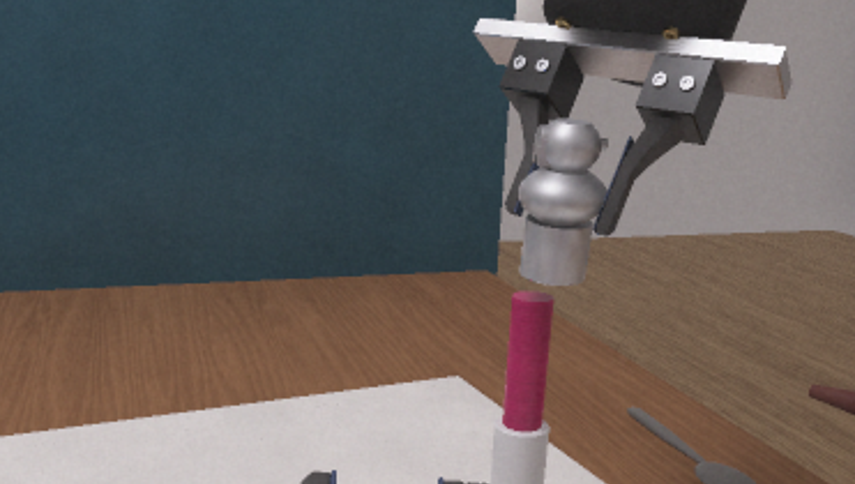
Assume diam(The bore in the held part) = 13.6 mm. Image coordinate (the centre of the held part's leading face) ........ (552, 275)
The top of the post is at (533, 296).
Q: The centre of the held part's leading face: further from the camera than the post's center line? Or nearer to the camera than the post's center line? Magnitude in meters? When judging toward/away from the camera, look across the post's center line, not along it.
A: Unclear from this view: probably between 0.0100 m nearer and 0.0020 m further. A closer look or another angle would help.
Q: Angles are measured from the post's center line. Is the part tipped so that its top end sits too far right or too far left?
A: right
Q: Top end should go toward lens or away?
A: away
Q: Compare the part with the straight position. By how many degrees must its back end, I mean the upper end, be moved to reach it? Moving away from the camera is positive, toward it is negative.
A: +4°
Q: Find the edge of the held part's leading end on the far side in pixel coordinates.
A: (552, 265)
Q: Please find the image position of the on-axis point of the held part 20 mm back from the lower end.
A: (560, 212)
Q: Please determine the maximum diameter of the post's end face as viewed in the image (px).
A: 42
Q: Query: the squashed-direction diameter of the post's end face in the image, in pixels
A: 11
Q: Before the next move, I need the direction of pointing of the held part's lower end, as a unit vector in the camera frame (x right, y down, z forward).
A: [-0.06, 0.90, 0.42]
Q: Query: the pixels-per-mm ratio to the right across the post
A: 3.2
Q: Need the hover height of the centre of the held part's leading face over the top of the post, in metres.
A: 0.0079
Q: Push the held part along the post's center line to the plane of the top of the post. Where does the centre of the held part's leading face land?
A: (549, 299)
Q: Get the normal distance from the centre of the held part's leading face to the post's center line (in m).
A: 0.0058
